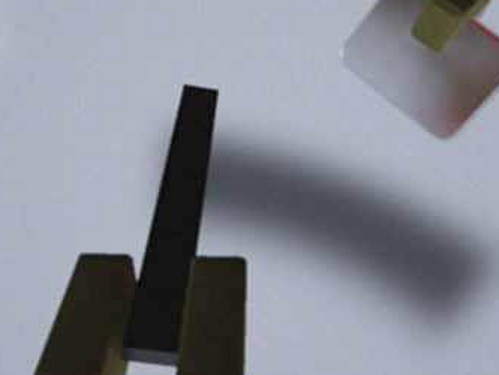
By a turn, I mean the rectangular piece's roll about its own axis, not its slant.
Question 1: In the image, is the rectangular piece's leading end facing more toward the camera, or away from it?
Away

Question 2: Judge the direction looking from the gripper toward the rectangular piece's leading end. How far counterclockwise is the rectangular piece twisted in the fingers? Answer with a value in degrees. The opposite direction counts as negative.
-9

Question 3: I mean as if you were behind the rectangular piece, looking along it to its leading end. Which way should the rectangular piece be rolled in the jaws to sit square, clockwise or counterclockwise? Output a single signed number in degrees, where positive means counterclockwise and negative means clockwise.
9
